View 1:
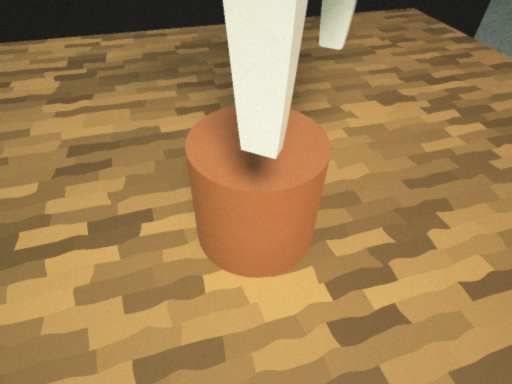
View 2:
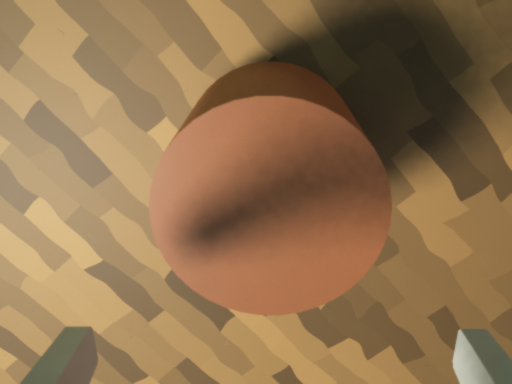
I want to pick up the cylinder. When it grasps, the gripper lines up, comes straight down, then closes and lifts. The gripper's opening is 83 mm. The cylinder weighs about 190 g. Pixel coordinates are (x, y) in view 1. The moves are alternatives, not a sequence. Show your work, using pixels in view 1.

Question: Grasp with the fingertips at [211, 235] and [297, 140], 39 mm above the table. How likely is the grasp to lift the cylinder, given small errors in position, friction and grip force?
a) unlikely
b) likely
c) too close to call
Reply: Way in: clear.
The fingers overlap it by 23 mm from their tips.
Width at the pads: 65 mm
Once gripped, the pads press on it head-on.
Weight: about 190 g
Center of mass: [256, 189], 3 mm horizontally from the middle of where it's gripped
The pads can hold that.
Answer: b

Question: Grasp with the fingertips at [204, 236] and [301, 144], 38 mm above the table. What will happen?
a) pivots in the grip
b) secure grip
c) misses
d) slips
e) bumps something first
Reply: Way in: clear.
The fingers overlap it by 24 mm from their tips.
Width at the pads: 66 mm
Once gripped, the pads press on it head-on.
Weight: about 190 g
Center of mass: [256, 189], 3 mm horizontally from the middle of where it's gripped
The pads can hold that.
Answer: b

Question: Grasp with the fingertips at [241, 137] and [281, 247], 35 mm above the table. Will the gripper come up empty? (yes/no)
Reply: Way in: clear.
The fingers overlap it by 27 mm from their tips.
Width at the pads: 66 mm
Once gripped, the pads press on it head-on.
Weight: about 190 g
Center of mass: [256, 189], 3 mm horizontally from the middle of where it's gripped
The pads can hold that.
Answer: no

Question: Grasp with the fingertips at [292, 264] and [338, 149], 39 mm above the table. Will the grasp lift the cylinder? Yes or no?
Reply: Way in: clear.
The fingers overlap it by 23 mm from their tips.
They meet a corner or a slope.
That's too steep for friction to hold.
Answer: No

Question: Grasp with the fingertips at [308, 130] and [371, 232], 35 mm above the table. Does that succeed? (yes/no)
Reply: Way in: clear.
Between the pads: nothing. They close 4 mm to the side of it.
Answer: no

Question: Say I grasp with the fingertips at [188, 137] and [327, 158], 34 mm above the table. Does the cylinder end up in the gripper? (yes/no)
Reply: Way in: clear.
The fingers overlap it by 28 mm from their tips.
They meet a corner or a slope.
That's too steep for friction to hold.
Answer: no
